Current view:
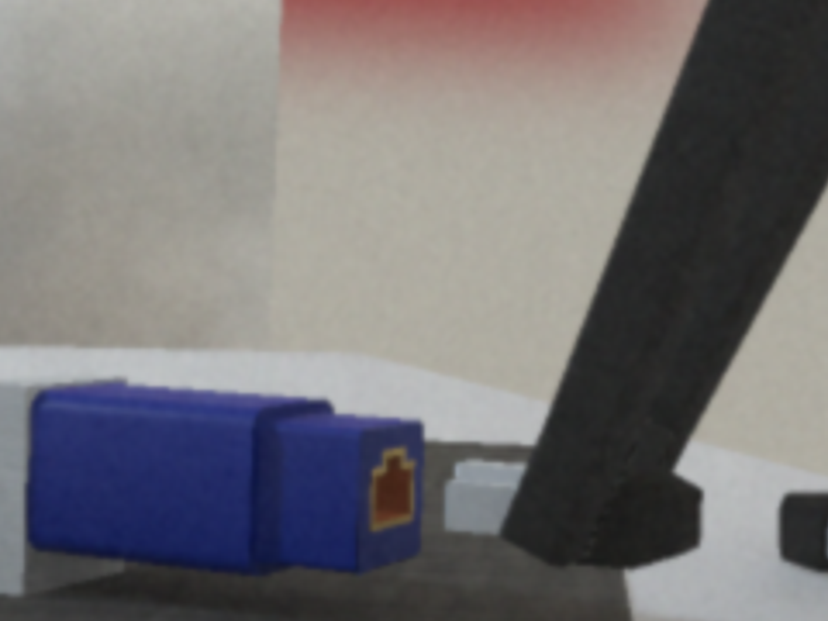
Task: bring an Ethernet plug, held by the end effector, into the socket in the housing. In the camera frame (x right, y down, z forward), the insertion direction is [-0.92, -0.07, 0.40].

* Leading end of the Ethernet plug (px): (460, 500)
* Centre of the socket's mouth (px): (392, 495)
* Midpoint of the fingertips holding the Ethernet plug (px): (574, 533)
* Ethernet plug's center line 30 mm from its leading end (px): (667, 519)
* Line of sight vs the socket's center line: 64°
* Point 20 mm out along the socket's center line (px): (523, 507)
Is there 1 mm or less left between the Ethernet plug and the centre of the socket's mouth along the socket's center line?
No
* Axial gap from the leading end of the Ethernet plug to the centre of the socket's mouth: 10.5 mm
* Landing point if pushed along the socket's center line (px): (392, 494)
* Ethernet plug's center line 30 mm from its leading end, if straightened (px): (664, 520)
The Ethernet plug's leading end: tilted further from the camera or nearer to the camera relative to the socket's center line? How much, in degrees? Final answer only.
Nearer, 2°
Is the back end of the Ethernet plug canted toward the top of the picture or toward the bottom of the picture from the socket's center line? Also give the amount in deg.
0°
